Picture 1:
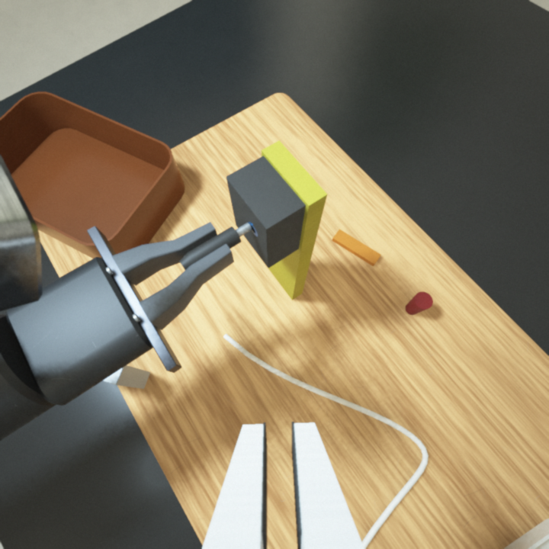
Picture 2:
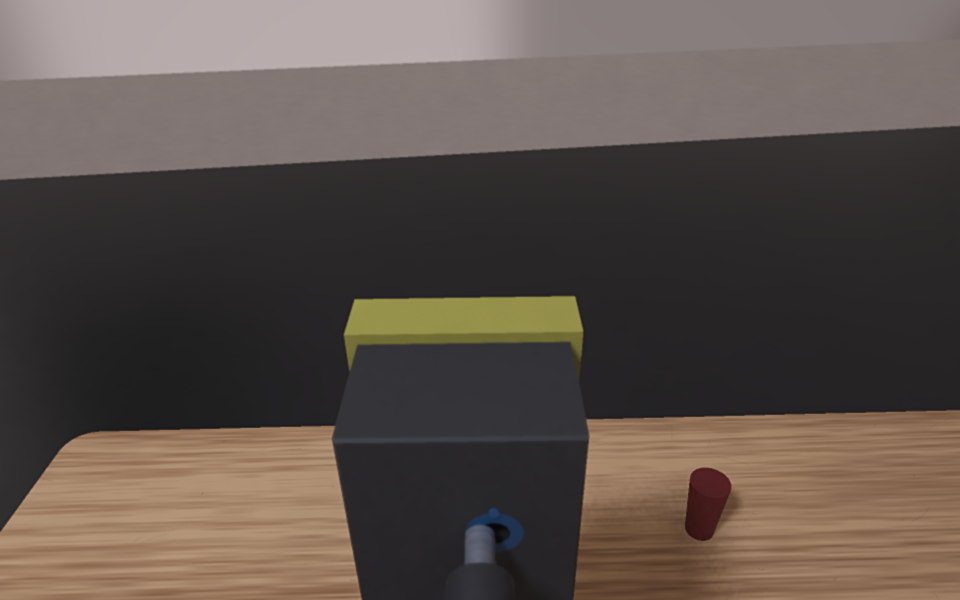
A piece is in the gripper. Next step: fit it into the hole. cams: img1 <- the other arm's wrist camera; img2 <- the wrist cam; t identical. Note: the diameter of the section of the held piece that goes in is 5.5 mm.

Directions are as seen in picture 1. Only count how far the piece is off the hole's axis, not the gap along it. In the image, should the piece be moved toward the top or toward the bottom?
Bottom
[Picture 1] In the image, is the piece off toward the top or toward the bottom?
Top
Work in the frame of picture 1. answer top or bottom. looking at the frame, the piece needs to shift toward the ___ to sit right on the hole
bottom
